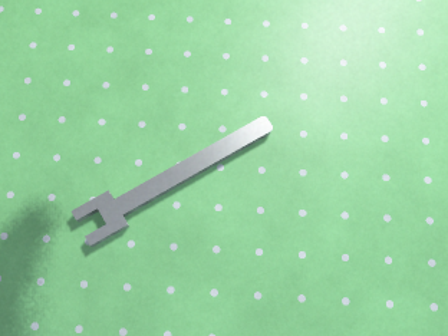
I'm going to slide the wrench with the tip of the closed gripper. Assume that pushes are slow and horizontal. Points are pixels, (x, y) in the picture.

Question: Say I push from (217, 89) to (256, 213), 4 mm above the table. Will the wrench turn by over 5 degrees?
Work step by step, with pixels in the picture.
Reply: In the picture, it goes mostly down.
The center of mass is at (168, 180).
The push's line passes right of the center of mass.
Pushing down, right of the center of mass, turns it clockwise.
Answer: Yes
